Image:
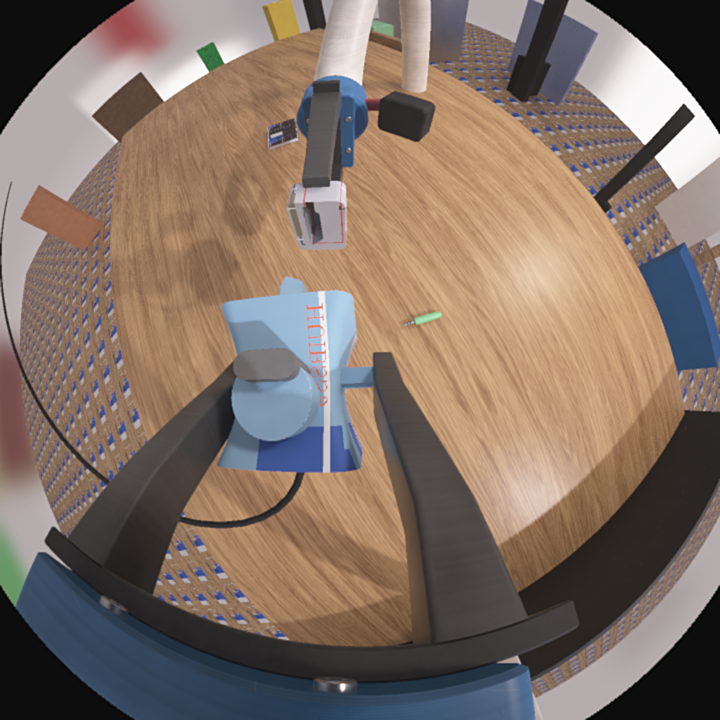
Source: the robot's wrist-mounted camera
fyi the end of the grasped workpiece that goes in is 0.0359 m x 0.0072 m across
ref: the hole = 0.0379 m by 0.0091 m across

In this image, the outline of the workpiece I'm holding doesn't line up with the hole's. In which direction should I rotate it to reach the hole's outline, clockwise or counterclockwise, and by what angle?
Clockwise, 3°.
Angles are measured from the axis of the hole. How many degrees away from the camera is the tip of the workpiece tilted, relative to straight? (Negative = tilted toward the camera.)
3°
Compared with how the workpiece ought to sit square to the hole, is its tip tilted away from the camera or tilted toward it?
Away from the camera
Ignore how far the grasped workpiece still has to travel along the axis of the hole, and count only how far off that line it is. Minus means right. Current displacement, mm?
3.9 mm
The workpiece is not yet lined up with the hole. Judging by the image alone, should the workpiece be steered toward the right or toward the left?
Toward the right
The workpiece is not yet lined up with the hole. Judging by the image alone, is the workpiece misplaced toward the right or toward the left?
Toward the left
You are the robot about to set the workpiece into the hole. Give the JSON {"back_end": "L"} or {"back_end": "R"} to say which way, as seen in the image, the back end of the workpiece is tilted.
{"back_end": "R"}
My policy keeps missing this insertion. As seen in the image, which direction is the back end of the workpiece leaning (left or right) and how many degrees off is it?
Right, 2 degrees
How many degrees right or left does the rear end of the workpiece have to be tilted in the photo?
2° left.
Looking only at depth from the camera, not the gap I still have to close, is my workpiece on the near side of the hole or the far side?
It's on the near side.
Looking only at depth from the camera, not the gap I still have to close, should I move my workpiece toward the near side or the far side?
Toward the far side.
